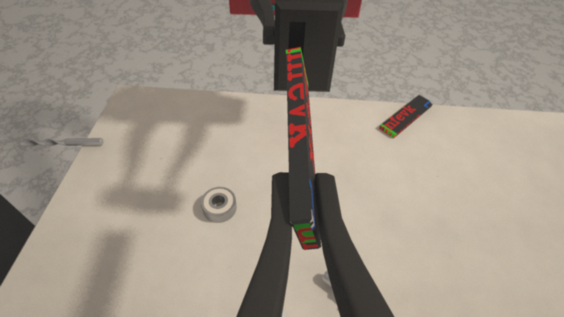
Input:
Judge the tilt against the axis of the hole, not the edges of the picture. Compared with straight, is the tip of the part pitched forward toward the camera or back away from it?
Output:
The tip is pitched forward toward the camera.

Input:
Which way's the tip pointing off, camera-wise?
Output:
Toward the camera.

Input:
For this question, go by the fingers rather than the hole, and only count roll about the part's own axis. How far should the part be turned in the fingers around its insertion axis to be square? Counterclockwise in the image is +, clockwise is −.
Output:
-14°

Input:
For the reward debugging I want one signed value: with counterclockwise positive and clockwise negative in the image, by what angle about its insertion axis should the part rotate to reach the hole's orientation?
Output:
-14°

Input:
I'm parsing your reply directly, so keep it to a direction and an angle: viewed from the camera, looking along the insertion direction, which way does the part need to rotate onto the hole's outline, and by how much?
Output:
clockwise 14°

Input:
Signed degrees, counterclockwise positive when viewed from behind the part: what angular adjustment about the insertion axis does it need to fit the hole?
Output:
-14
